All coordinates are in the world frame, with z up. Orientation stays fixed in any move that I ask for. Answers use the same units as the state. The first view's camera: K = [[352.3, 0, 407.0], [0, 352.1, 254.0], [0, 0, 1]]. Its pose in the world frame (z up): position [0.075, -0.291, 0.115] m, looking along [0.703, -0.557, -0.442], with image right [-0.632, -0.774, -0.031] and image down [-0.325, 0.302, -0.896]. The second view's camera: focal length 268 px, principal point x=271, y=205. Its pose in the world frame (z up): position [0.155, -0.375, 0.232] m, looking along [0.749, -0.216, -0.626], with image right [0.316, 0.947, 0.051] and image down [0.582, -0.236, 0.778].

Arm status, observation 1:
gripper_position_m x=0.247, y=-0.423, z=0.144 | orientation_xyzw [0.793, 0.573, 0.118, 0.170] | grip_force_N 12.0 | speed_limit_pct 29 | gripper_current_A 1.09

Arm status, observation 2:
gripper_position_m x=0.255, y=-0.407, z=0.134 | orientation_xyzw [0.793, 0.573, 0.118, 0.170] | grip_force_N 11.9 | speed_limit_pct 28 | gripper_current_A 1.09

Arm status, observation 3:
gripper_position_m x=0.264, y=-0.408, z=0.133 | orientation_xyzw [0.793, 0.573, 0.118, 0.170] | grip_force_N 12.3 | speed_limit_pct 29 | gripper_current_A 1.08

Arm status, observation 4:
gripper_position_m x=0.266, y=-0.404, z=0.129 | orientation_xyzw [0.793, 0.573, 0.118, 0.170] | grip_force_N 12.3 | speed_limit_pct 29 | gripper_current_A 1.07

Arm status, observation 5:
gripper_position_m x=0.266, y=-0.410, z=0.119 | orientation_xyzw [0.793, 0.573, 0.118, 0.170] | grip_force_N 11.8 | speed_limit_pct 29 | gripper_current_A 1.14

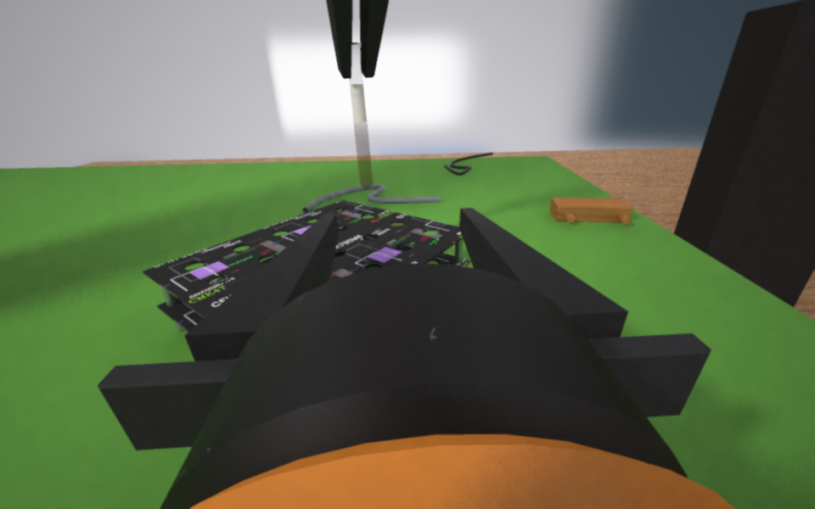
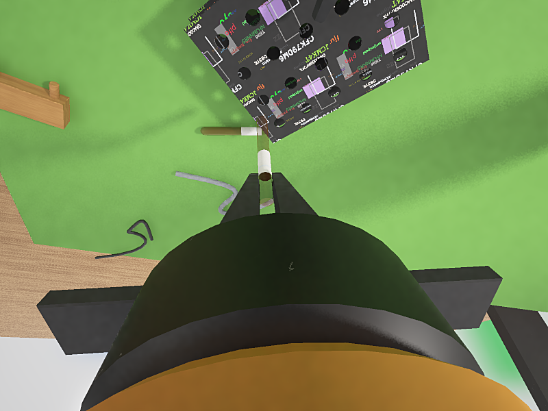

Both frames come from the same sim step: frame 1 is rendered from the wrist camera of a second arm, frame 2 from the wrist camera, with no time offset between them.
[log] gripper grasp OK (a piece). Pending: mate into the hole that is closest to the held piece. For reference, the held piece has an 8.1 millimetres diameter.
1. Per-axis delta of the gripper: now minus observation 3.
x=0.002, y=-0.002, z=-0.014
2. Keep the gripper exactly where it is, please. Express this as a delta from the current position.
x=0.000, y=0.000, z=0.000
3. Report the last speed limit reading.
29%
